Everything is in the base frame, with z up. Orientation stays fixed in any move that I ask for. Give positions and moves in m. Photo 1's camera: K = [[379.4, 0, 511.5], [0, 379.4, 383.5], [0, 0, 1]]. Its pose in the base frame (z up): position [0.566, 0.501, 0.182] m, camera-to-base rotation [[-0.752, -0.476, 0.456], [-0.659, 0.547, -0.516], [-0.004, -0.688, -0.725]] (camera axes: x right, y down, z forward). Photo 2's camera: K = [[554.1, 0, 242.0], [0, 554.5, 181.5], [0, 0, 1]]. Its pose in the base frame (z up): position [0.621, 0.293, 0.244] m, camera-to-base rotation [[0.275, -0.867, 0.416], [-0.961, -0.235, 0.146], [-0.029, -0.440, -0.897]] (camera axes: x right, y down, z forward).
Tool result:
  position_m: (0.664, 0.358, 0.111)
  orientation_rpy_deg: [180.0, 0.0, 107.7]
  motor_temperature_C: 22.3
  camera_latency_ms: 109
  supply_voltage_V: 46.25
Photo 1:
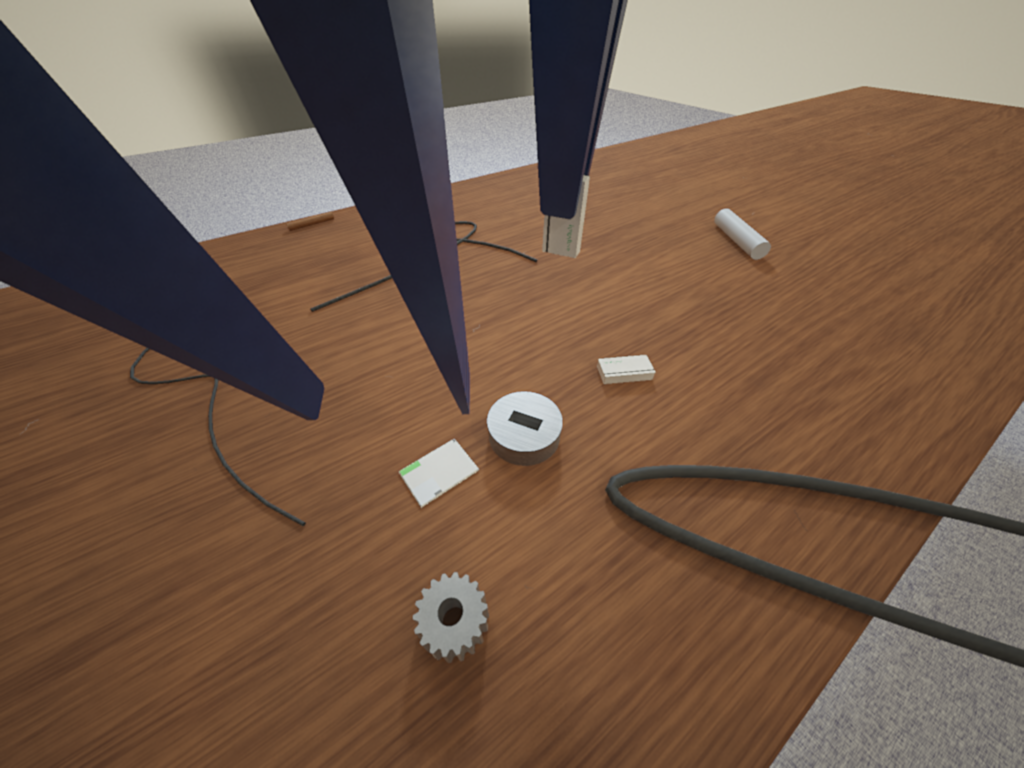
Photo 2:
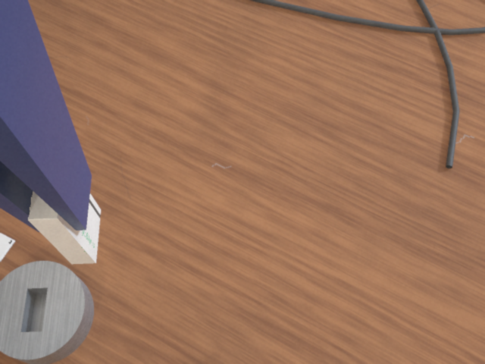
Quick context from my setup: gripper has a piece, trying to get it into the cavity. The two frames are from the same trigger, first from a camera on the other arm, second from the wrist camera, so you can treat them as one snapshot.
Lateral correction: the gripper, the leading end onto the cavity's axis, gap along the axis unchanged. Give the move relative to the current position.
(-0.015, 0.042, 0.000)
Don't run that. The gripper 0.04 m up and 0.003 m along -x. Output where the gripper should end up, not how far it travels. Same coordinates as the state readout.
(0.661, 0.358, 0.151)
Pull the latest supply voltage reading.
46.25 V
